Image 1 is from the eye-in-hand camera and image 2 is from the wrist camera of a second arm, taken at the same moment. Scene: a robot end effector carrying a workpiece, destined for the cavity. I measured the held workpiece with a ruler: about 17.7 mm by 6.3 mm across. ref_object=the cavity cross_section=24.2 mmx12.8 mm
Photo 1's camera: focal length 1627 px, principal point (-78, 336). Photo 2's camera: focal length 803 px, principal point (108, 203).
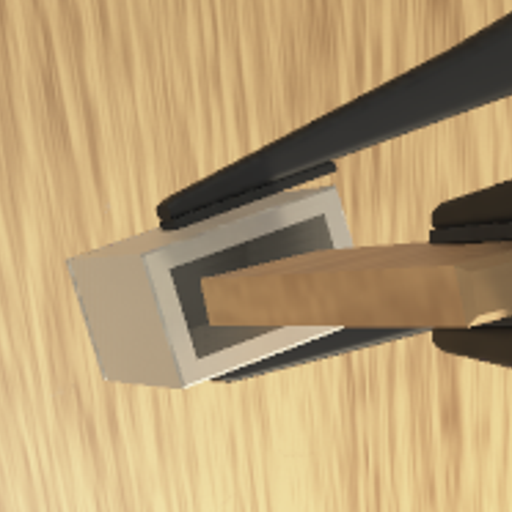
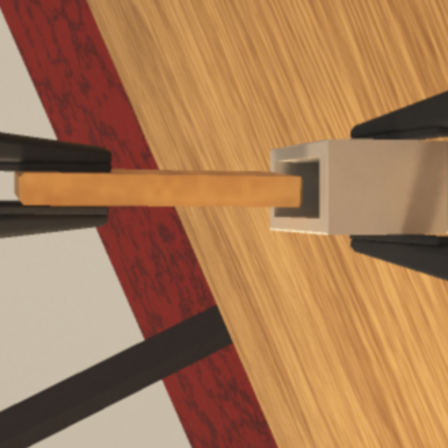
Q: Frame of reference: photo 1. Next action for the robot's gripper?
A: Twist the workpiece 5.8 deg anticlockwise, as seen from its rear end. Then guide it straight in.
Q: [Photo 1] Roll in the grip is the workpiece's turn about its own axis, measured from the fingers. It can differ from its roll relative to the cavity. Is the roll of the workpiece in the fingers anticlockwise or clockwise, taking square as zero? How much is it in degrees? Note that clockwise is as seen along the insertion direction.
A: Anticlockwise, 12.3 deg
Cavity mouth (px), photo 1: (261, 285)
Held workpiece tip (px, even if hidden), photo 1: (261, 287)
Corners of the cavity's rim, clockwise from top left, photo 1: (169, 269), (324, 213), (350, 301), (197, 359)
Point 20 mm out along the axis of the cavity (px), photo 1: (338, 283)
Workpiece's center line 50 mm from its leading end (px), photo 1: (487, 278)
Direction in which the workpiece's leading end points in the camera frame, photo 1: [-0.27, -0.01, 0.96]
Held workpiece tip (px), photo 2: (287, 188)
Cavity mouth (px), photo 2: (295, 188)
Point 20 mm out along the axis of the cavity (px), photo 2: (206, 188)
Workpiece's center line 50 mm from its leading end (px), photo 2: (59, 185)
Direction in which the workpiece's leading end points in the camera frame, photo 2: [0.98, 0.01, 0.18]
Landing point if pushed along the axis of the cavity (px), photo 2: (293, 188)
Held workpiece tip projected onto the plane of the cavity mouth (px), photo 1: (255, 287)
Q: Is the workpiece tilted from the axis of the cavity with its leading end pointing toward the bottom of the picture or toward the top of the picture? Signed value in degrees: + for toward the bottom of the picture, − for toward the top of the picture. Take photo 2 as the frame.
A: 0.4
